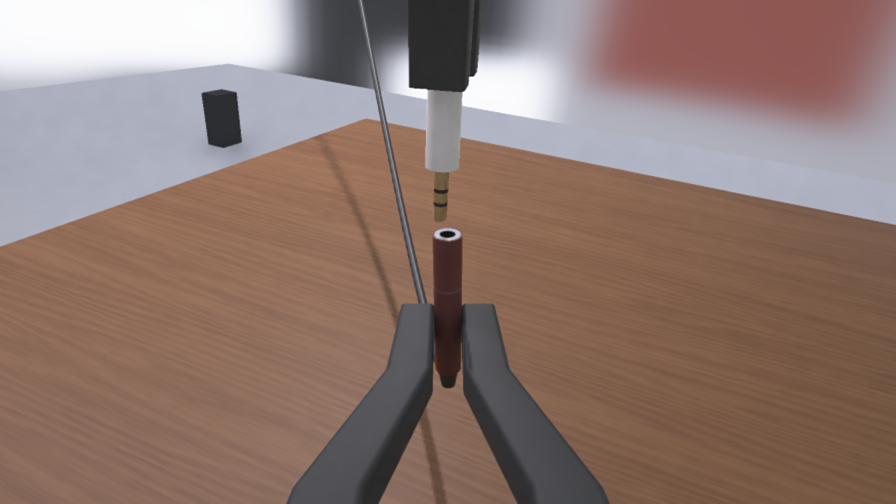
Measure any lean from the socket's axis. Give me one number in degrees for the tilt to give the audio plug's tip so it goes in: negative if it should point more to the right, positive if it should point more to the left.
-3°

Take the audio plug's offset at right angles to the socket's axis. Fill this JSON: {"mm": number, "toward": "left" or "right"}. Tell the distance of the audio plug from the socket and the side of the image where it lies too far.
{"mm": 2, "toward": "left"}

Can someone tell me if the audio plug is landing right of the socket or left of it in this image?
It's landing left of it.

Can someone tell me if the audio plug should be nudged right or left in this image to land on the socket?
It should be nudged right.
